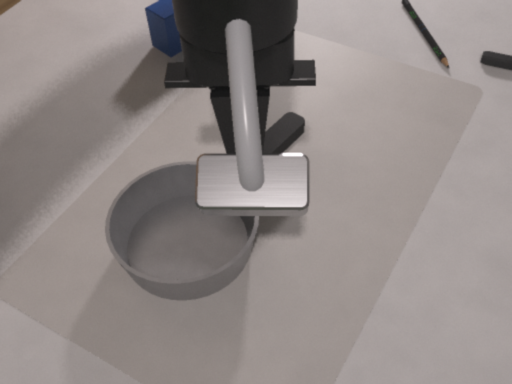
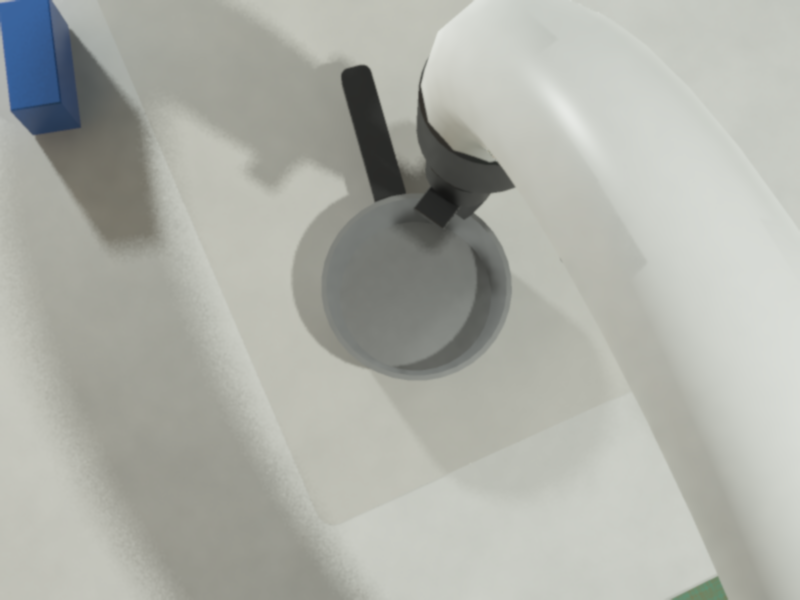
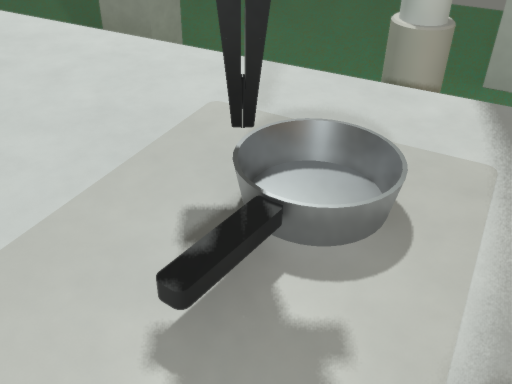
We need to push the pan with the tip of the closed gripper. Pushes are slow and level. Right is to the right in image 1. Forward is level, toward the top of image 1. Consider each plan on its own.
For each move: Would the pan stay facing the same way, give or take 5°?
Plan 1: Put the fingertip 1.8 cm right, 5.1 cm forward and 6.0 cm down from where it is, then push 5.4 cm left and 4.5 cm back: No.
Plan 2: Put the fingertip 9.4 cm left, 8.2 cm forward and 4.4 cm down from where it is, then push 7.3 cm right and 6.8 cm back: No.
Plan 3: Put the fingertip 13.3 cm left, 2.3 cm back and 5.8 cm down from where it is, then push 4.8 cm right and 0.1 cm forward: No.
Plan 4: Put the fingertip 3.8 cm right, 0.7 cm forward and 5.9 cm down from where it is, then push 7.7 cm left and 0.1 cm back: Yes.
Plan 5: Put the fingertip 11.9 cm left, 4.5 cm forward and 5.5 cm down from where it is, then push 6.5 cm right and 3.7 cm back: Yes.
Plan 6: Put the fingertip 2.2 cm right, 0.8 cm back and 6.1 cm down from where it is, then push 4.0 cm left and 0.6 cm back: No.
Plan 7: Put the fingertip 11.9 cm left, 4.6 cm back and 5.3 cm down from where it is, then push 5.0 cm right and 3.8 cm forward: Yes.
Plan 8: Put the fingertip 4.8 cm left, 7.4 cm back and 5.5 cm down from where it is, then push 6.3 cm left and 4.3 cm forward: No.
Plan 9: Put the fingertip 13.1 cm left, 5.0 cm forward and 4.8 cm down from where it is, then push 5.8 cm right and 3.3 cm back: Yes.
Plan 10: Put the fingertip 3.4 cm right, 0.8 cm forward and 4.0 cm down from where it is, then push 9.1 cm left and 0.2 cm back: Yes.
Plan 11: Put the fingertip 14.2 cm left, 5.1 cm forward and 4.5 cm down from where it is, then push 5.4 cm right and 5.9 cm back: No.
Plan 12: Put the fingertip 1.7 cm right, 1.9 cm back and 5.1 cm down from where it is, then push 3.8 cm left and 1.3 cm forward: Yes.
